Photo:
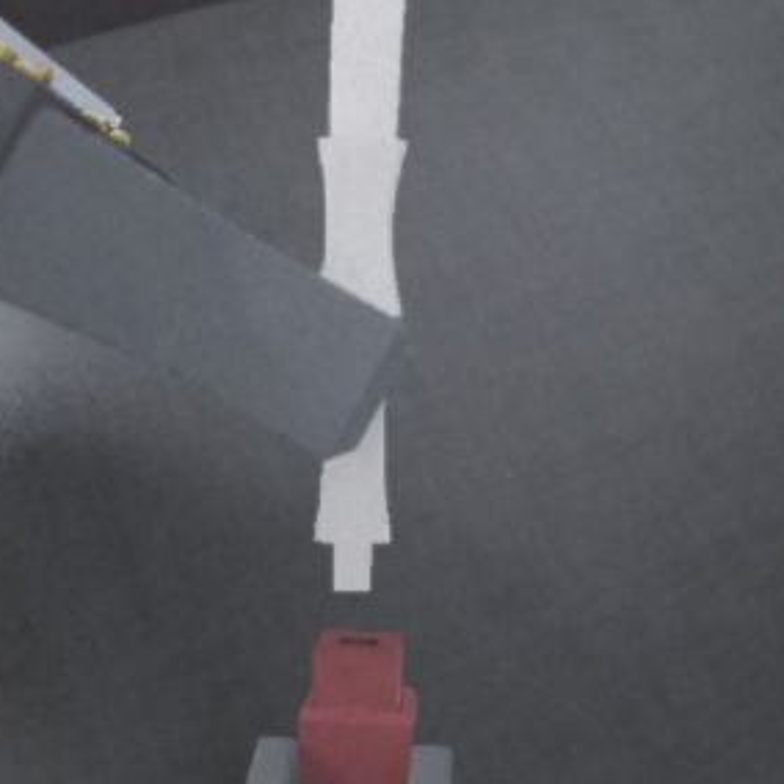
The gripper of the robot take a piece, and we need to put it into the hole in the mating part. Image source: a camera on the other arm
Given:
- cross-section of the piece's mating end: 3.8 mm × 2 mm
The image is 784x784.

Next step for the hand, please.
Tilt the piece's rear end 3° away from the camera, pivoting on its tip. Twist it 8° clockwise, as seen from its rear end. Shift the piece 0.9 mm right and 2.6 mm away from the camera. Then slide it straight in.
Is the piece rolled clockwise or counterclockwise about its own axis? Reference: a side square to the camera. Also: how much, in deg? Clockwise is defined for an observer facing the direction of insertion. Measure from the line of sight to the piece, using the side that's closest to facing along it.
Hard to tell from this view: somewhere between 3° clockwise and 33° counterclockwise. A closer look or another angle would help.
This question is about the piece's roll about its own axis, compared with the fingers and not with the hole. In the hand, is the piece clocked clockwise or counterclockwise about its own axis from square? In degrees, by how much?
Unclear from this view: somewhere between 25° clockwise and 11° counterclockwise. I'd look again from closer, or from another side.
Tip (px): (351, 588)
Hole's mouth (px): (359, 641)
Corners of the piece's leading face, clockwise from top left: (333, 584), (369, 585), (370, 591), (333, 590)
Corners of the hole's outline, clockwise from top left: (342, 637), (378, 639), (377, 645), (340, 643)
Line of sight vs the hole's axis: 72°
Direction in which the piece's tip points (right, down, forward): [-0.03, 1.00, 0.09]
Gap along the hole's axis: 6.7 mm
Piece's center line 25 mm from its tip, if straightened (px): (356, 346)
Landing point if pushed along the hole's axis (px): (351, 649)
